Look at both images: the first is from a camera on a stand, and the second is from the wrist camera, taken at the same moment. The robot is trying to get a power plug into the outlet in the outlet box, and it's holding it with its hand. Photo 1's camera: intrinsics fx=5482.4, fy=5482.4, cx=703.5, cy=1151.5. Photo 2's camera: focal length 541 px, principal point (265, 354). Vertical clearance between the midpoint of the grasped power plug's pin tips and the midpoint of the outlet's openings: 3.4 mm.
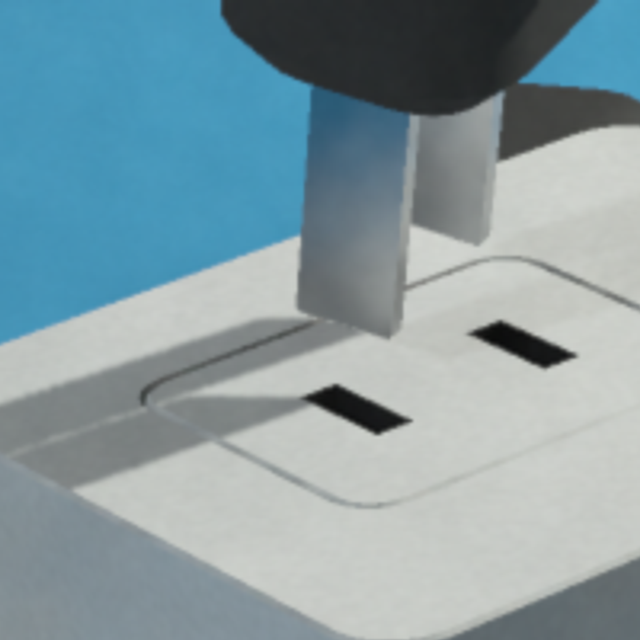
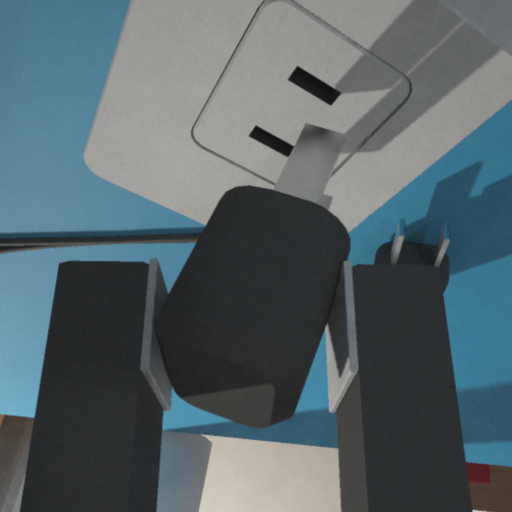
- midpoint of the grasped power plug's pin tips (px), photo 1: (393, 276)
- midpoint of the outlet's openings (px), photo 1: (440, 376)
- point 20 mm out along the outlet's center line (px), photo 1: (416, 59)
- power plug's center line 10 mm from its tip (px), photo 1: (405, 131)
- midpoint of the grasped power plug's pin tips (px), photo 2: (320, 164)
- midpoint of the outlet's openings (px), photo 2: (292, 115)
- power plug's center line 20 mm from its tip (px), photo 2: (278, 257)
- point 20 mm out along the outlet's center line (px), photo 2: (271, 220)
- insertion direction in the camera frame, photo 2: [0.16, -0.90, 0.41]
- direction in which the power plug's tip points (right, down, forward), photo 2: [0.34, -0.83, 0.45]
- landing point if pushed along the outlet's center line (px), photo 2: (322, 148)
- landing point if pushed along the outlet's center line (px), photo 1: (397, 328)
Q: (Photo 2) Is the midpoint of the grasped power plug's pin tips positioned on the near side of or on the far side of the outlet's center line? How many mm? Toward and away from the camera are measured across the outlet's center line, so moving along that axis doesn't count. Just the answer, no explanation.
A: 5.3 mm to the far side
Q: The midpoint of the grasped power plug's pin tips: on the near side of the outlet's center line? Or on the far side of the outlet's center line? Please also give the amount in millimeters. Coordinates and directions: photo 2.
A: 5.3 mm to the far side
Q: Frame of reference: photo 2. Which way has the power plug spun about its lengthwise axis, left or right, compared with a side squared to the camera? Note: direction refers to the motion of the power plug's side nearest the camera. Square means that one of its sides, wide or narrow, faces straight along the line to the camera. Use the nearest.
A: left
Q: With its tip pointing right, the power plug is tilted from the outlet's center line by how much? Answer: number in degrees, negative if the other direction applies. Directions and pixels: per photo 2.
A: 11
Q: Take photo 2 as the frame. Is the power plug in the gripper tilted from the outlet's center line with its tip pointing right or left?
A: right
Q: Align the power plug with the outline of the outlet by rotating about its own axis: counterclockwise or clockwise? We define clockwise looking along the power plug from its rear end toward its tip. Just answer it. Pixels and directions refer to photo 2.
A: clockwise
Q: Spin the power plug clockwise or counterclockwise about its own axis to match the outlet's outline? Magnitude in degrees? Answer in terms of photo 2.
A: 27 deg clockwise
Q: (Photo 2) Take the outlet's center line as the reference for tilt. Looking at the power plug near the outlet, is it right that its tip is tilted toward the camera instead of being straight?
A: No
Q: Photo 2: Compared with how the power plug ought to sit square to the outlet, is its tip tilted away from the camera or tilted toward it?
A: Away from the camera
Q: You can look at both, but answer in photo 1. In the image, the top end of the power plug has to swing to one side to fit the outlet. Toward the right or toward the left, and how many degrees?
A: Toward the left, 8°
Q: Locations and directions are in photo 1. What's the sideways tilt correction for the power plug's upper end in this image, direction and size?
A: Left, 8°
